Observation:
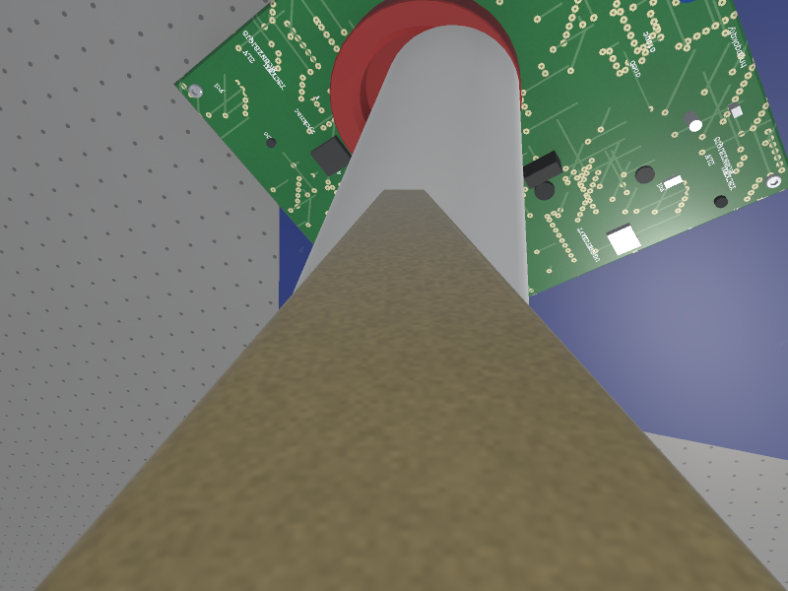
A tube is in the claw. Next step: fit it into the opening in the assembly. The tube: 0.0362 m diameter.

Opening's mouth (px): (423, 104)
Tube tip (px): (451, 95)
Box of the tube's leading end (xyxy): [385, 25, 519, 156]
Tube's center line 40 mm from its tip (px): (438, 166)
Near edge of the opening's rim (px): (439, 36)
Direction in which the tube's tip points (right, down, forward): [0.14, -0.64, 0.76]
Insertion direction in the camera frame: [0.14, -0.61, 0.78]
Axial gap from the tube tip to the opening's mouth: 0.001 m
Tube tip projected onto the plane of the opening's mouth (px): (451, 94)
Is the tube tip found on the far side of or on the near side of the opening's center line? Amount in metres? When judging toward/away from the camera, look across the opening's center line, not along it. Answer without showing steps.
Near side, 0.005 m
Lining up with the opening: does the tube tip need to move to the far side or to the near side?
Far side
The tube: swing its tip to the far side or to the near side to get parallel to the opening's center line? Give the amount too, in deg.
Far side, 2°
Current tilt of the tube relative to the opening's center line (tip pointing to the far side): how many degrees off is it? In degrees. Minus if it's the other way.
-2
